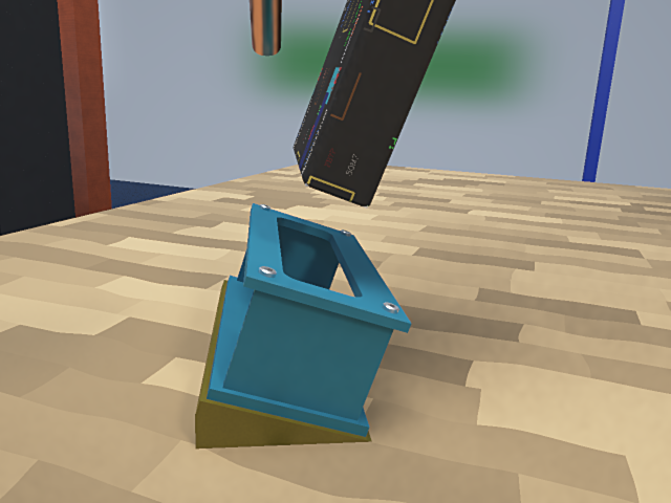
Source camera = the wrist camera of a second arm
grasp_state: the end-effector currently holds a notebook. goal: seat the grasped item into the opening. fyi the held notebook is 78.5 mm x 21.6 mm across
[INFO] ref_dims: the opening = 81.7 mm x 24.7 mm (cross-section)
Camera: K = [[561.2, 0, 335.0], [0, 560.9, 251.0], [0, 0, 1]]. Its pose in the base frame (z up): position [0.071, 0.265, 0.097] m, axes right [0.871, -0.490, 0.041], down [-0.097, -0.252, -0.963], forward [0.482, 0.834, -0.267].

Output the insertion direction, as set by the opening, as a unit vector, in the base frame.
[-0.27, 0.11, -0.96]
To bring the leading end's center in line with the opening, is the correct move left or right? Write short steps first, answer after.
Leading end at (324, 173), opening at (312, 250)
Gap along the axis ≈ 26.2 mm
Pushed straight in, it lands at (301, 241)
Its miss has a component of 13.6 px left
Scale that way ≈ 2.78 px/mm
Offset = 13.6 / 2.78 = 4.9 mm
So: Right
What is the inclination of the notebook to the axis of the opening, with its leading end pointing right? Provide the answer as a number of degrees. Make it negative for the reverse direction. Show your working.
Leading end at (324, 173)
50 mm back along its center line: (378, 34)
If it were straight, that would be at (372, 33)
The difference has a component of 6.1 px right
At about 2.99 px/mm, that's 6.1 / 2.99 = 2.0 mm
Its back end leans asin(2.0 / 50) = 2° that way, so its leading end points left
So: -2
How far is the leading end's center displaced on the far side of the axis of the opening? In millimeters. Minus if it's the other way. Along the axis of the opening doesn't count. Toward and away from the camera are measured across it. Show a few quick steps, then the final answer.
Leading end at (324, 173), opening at (312, 250)
Gap along the axis ≈ 26.2 mm
Pushed straight in, it lands at (301, 241)
Its miss has a component of 4.2 px farther from the camera
Scale that way ≈ 0.62 px/mm
Offset = 4.2 / 0.62 = 6.8 mm
So: +6.8
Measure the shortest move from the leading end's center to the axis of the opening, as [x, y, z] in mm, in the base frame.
[0.6, -8.2, -1.1]
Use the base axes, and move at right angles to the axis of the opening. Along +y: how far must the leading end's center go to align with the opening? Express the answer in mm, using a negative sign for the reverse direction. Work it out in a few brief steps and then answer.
Move right ≈ 4.9 mm, along [0.81, -0.50, -0.29]
Move farther from the camera ≈ -6.7 mm, along [0.51, 0.86, -0.05]
y: 4.9 × -0.5 + -6.7 × 0.86 = -8.2 mm
So: -8.2
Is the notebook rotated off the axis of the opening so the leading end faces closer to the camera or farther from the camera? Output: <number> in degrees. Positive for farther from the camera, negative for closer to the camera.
+2
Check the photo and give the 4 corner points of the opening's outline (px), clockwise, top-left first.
(276, 215), (331, 232), (365, 300), (283, 276)
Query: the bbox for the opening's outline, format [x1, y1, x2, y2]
[276, 215, 365, 300]
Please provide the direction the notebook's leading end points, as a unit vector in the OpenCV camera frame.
[-0.37, 0.90, 0.25]
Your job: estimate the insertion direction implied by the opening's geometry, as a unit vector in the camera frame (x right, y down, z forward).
[-0.33, 0.92, 0.22]
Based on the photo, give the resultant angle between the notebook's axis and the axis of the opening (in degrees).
3
